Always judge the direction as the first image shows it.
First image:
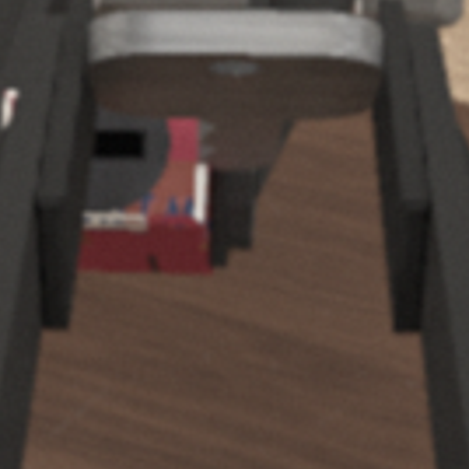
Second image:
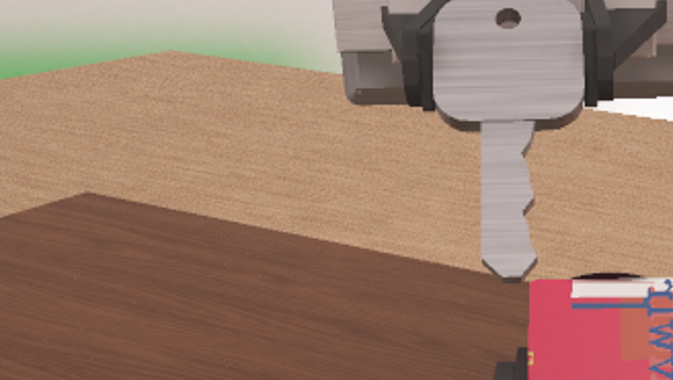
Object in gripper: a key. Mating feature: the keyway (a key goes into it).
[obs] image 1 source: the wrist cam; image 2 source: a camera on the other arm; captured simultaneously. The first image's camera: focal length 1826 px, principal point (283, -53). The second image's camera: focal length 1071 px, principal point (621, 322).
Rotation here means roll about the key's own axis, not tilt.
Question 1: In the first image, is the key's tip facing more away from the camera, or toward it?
Away
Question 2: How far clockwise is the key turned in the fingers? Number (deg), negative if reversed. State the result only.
0
